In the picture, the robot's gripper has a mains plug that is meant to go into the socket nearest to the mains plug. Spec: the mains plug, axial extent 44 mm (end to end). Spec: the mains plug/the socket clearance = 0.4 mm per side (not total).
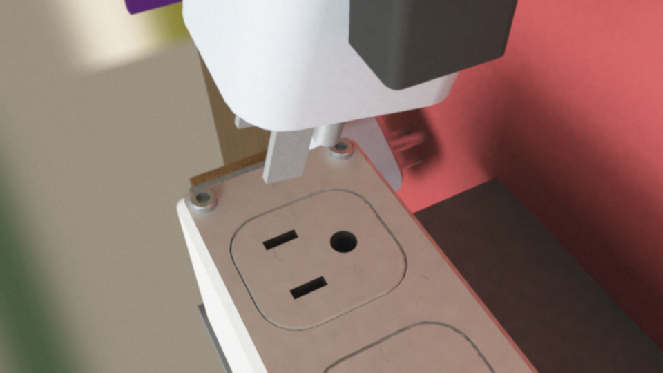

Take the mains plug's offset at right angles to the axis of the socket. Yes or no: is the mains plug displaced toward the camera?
No

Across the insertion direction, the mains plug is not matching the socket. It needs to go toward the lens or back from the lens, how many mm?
Toward the lens, 3.9 mm.

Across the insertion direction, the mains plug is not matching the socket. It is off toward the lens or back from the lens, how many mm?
Back from the lens, 3.9 mm.

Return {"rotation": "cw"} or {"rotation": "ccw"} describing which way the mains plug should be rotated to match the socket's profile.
{"rotation": "ccw"}

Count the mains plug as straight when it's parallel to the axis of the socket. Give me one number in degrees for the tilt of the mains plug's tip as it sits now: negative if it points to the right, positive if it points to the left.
+11.9°

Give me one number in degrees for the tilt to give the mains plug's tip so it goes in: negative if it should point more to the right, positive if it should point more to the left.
-11.9°

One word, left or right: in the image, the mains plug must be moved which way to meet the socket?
right

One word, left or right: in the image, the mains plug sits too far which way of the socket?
left

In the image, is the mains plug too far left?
Yes
